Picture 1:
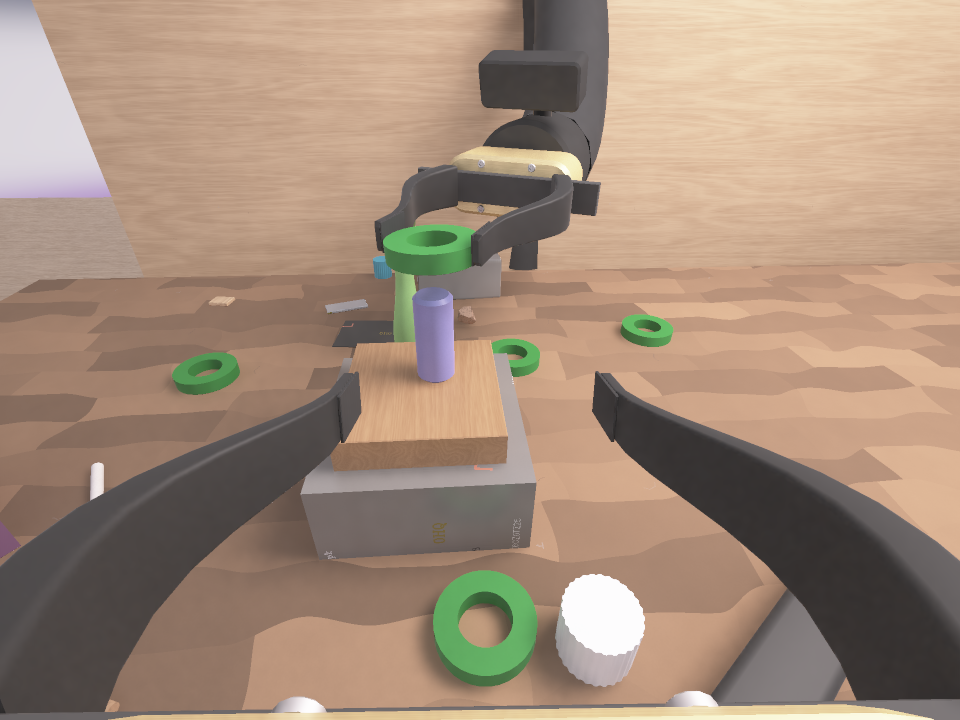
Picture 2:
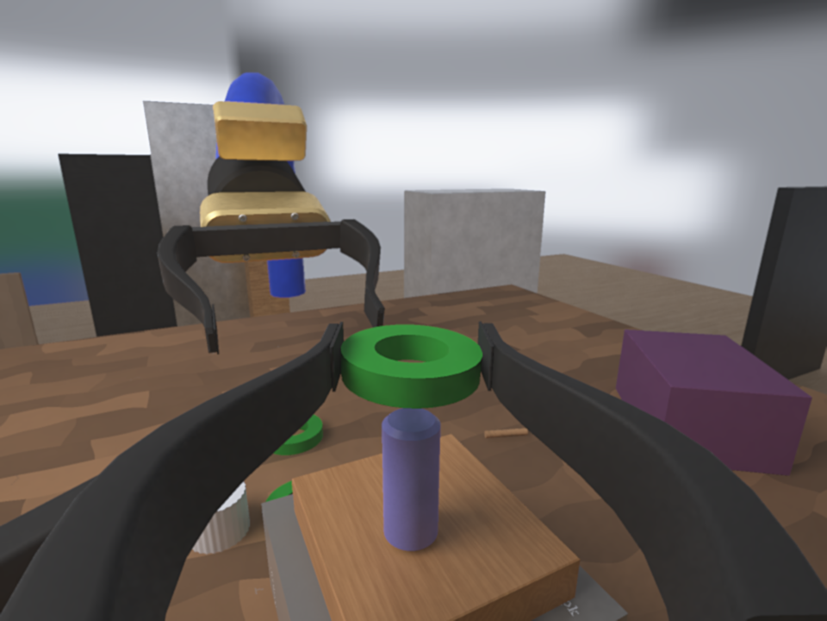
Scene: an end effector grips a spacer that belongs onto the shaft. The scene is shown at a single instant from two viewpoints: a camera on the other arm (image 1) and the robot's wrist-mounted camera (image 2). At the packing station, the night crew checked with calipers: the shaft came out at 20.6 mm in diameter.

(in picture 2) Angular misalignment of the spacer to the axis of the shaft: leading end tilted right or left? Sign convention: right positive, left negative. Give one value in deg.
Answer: -2
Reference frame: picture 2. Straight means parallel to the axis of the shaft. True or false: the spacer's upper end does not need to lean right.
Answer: true
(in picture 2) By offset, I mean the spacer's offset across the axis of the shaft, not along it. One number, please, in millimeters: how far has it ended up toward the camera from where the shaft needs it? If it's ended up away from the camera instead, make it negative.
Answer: +2 mm
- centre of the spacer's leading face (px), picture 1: [433, 257]
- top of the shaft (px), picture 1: [432, 293]
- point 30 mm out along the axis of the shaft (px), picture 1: [429, 235]
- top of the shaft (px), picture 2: [411, 419]
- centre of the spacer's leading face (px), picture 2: [410, 374]
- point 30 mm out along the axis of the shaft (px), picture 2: [411, 338]
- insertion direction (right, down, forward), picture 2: [0.00, 0.96, 0.30]
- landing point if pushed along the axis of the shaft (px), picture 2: [410, 422]
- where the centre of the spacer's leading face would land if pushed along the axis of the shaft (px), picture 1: [434, 292]
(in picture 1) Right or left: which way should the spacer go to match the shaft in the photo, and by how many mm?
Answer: Left, 1 mm
